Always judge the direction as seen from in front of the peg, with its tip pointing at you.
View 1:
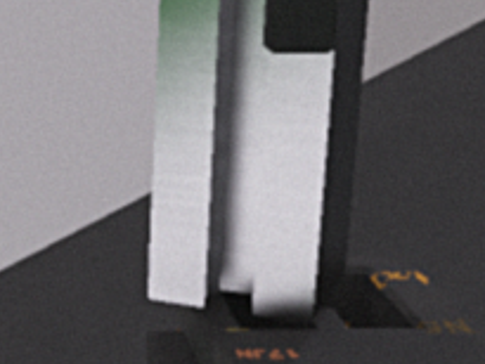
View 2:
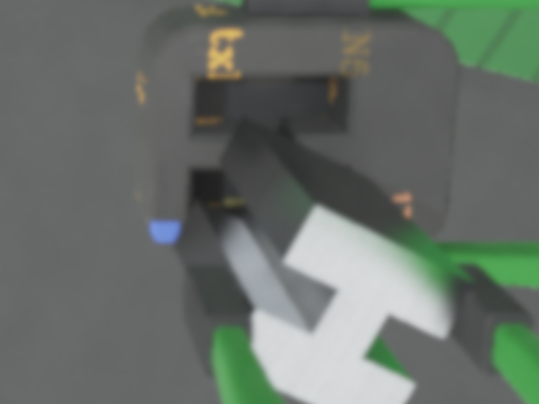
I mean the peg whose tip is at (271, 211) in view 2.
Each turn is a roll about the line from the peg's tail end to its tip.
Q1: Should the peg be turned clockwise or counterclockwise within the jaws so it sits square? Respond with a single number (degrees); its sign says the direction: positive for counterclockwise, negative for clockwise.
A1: -26
